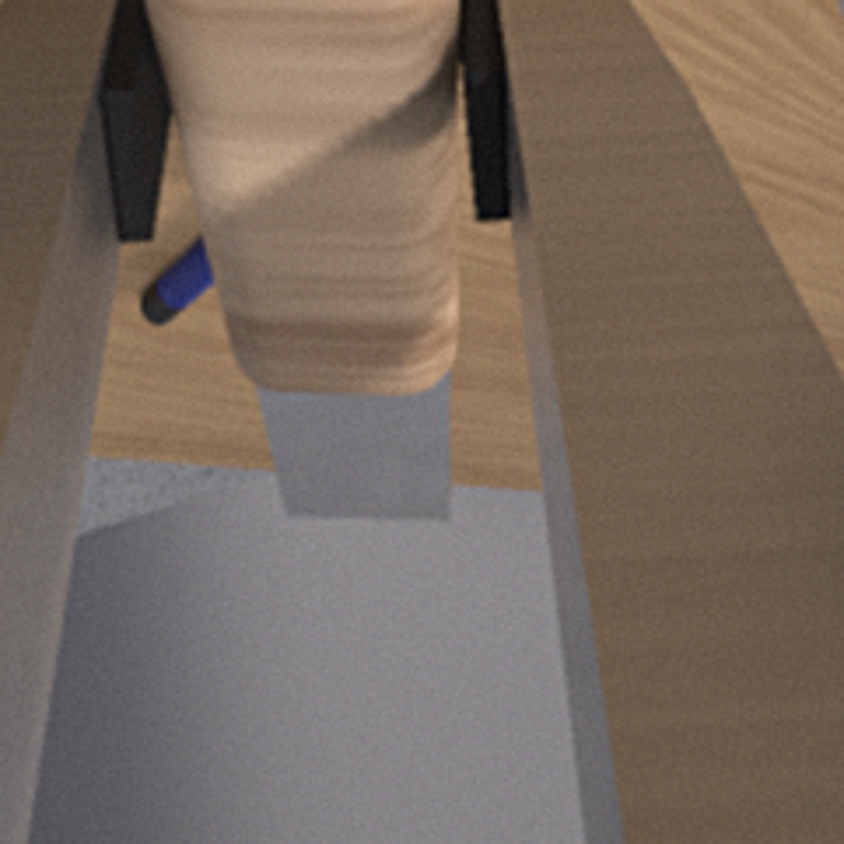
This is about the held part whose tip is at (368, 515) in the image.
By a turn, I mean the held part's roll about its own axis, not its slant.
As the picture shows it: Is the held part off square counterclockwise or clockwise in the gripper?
Clockwise
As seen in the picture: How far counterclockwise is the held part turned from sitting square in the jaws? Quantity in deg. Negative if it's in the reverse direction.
-5
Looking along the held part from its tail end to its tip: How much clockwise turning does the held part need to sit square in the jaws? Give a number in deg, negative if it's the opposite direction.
-5
